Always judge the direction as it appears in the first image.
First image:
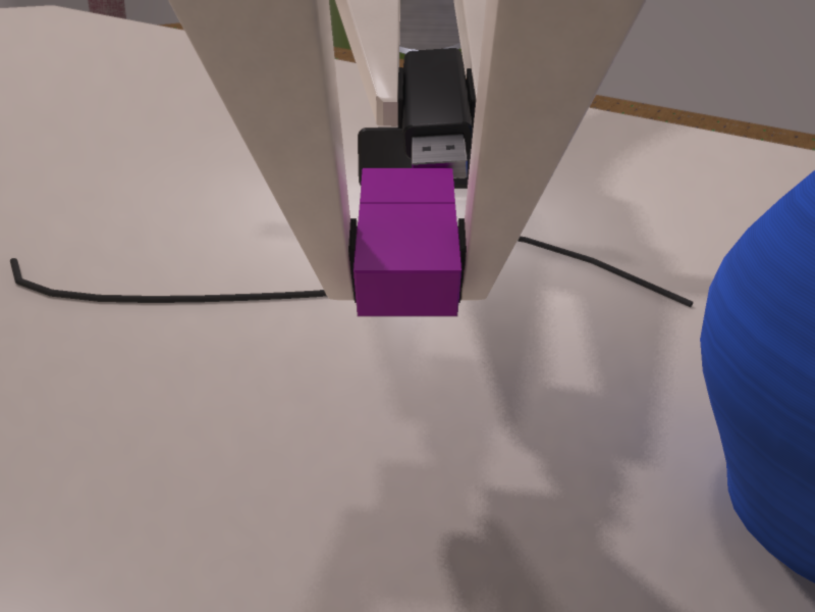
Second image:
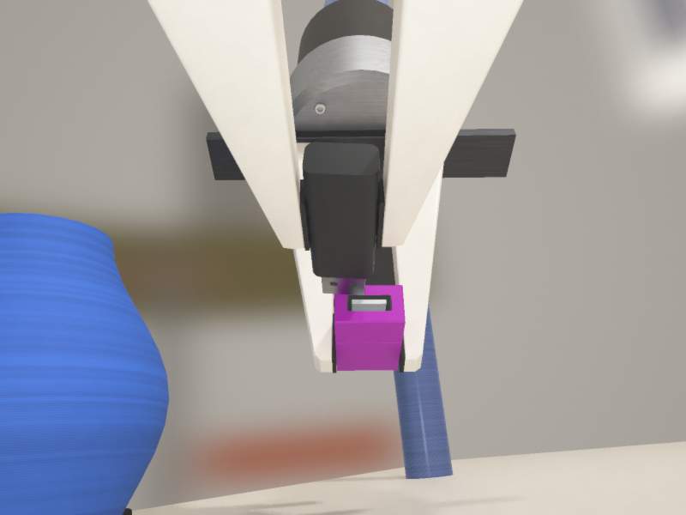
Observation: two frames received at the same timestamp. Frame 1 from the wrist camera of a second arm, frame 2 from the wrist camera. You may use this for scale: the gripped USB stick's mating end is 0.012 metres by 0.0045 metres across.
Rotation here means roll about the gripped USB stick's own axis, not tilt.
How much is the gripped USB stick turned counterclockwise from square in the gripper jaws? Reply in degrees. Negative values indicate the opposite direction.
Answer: 5
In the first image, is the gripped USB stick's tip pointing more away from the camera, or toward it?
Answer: toward
